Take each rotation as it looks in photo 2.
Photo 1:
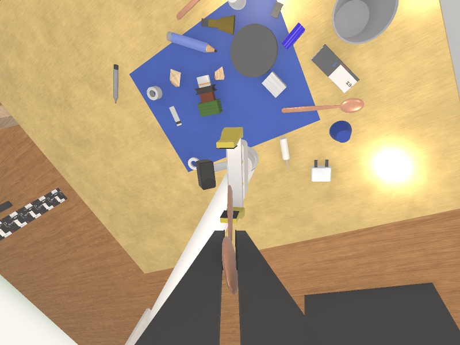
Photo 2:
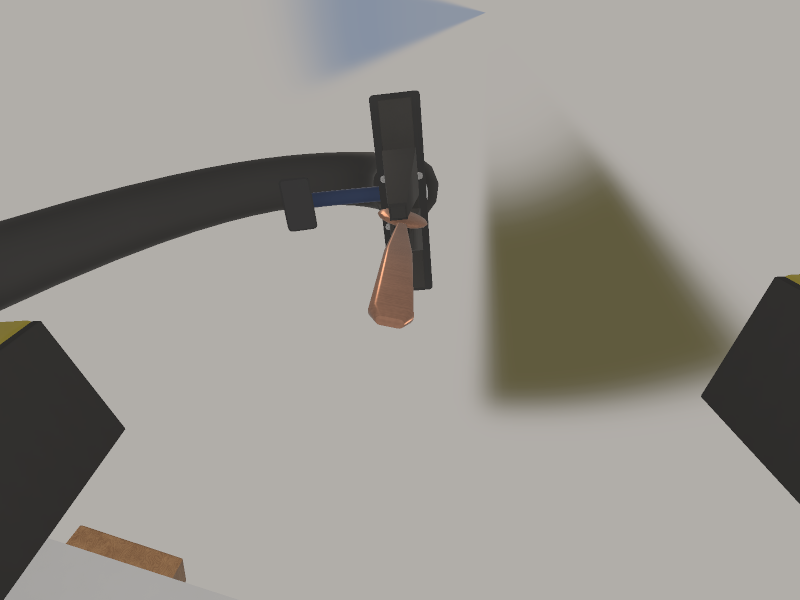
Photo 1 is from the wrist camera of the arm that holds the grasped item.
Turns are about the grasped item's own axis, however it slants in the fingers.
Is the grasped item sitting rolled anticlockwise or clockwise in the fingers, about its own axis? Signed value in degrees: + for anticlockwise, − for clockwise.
-17
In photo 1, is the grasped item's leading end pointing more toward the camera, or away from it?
Away
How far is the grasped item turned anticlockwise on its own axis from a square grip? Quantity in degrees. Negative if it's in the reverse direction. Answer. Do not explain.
-17
